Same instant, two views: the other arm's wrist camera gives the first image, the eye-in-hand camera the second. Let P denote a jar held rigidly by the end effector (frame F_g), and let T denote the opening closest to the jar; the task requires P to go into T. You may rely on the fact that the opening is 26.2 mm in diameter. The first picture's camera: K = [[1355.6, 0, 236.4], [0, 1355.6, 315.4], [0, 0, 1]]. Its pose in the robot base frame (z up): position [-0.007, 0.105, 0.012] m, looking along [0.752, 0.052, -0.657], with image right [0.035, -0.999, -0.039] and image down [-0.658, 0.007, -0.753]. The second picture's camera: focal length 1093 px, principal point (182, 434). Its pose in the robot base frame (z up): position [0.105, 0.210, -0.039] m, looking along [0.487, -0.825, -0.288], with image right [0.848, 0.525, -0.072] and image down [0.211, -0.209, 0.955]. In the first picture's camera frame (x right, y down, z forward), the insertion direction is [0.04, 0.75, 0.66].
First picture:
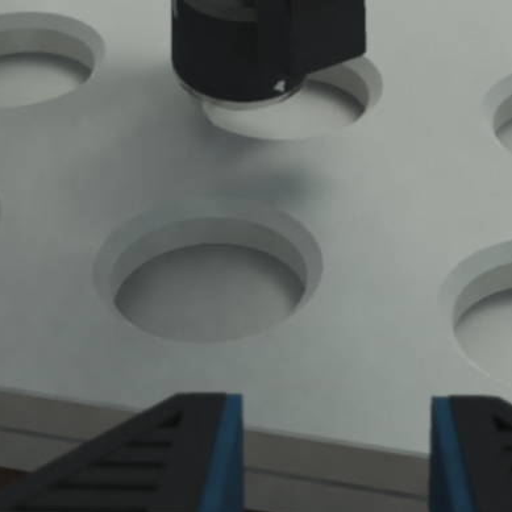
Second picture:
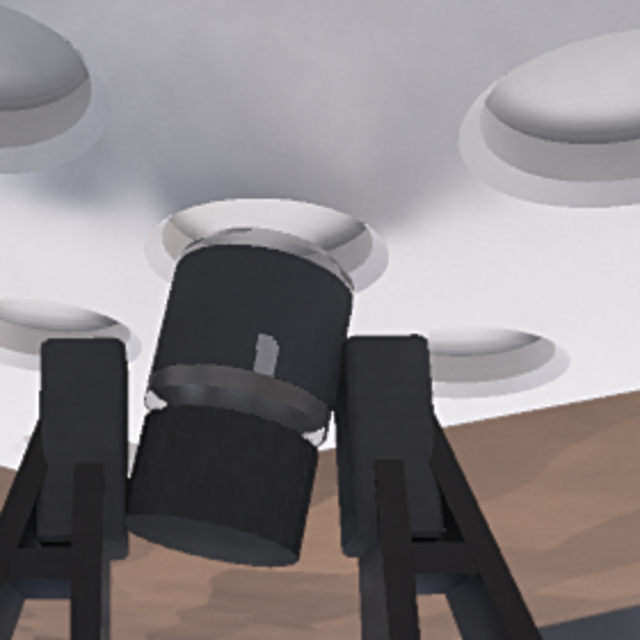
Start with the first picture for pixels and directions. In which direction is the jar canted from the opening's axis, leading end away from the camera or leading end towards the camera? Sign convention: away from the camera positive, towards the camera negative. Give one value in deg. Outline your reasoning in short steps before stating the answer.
If it were straight, the jar would be seen about 59° from end-on
It's seen about 52° from end-on
Its back end leans 59 - 52 = 7° towards the camera, so its leading end points away from the camera
Final answer: 7
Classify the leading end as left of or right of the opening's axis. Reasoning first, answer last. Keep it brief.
Leading end at (240, 74), opening at (285, 85)
Gap along the axis ≈ 4.4 mm
Pushed straight in, it lands at (241, 99)
Its miss has a component of 43.9 px left
Scale that way ≈ 6.48 px/mm
Offset = 43.9 / 6.48 = 6.8 mm
Final answer: left
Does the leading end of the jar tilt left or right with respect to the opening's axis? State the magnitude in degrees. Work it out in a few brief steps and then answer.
Leading end at (240, 74)
10 mm back along its center line: (242, 20)
If it were straight, that would be at (237, 15)
The difference has a component of 4.9 px right
At about 6.85 px/mm, that's 4.9 / 6.85 = 0.7 mm
Its back end leans asin(0.7 / 10) = 4° that way, so its leading end points left
Final answer: left, 4 deg
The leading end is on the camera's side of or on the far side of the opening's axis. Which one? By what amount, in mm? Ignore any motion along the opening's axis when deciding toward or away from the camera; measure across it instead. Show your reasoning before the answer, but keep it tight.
The first picture: leading end at (240, 74), opening at (285, 85)
The second picture: leading end at (268, 263), opening at (265, 259)
Let g be the gap along the axis, d the offset away from the first picture's camera, and s the offset to the right in the first picture
s ≈ -6.8 mm
In the first picture it looks 1.7 mm out along the axis: 0.85 g + 0.52 d + 0.01 s = 1.7
In the second picture it looks 0.4 mm across the axis (right is positive): 0.84 d - 0.54 s = 0.4
Solving: g = 4.5 mm, d = -3.9 mm
Final answer: camera's side, 3.9 mm
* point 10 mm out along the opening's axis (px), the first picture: (283, 27)
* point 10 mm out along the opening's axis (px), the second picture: (261, 334)
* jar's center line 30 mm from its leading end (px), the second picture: (215, 510)
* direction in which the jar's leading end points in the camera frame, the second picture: [0.22, -0.93, 0.28]
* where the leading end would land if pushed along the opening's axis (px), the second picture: (270, 230)
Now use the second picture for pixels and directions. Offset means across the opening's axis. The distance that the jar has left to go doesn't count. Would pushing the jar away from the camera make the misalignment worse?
No
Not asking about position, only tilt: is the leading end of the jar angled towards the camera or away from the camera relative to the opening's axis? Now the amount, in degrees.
0 deg
